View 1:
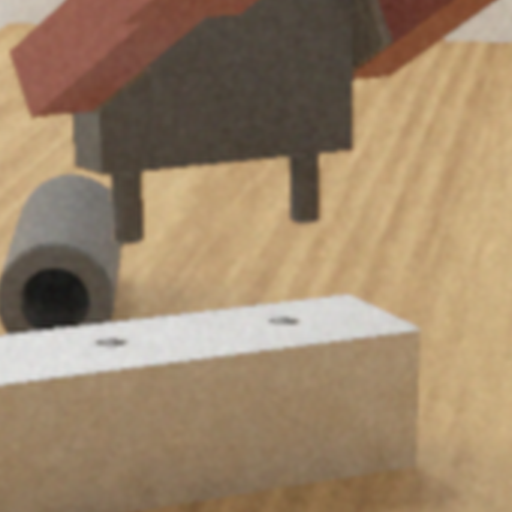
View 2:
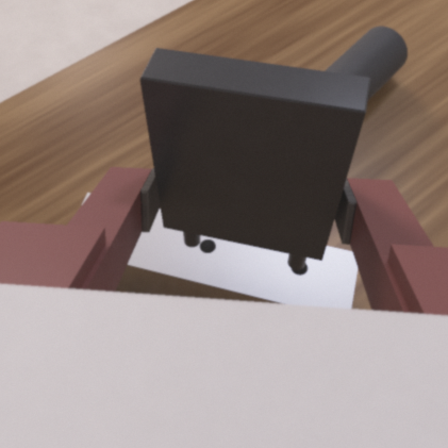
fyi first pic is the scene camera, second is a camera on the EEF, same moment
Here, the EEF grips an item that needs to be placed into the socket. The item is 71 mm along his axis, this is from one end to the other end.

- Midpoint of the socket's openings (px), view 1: (199, 331)
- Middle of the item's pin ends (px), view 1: (218, 231)
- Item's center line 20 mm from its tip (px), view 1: (215, 119)
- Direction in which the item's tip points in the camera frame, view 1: [0.01, 0.97, 0.23]
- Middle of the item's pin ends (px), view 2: (243, 252)
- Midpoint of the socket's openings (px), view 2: (252, 256)
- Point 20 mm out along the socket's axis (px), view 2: (255, 228)
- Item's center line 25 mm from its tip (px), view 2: (246, 205)
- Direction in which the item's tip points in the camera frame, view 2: [0.05, 0.57, 0.82]
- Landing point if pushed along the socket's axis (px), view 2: (241, 280)
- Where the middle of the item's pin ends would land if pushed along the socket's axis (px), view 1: (218, 347)
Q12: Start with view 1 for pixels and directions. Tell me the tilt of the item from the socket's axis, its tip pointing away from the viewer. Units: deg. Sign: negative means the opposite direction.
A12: -3
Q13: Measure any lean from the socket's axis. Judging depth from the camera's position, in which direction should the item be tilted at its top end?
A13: Toward the camera's position
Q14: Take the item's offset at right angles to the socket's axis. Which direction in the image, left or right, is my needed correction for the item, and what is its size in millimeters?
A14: Left, 3.3 mm
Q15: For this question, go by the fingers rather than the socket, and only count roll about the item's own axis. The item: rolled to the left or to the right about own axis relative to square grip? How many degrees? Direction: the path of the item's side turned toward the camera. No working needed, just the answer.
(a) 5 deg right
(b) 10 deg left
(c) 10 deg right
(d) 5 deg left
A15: b
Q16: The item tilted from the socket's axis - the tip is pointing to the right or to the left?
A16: Right
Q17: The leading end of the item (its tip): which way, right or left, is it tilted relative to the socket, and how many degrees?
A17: Right, 2°
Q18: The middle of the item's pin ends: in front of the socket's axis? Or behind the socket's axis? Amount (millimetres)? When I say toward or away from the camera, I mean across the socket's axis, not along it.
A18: 10.4 mm in front
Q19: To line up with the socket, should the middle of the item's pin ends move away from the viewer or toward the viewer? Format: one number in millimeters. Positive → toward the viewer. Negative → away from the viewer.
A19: -10.4
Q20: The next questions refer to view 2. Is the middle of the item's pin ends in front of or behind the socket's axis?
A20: In front
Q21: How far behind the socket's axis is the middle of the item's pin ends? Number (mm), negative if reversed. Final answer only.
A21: -10.3
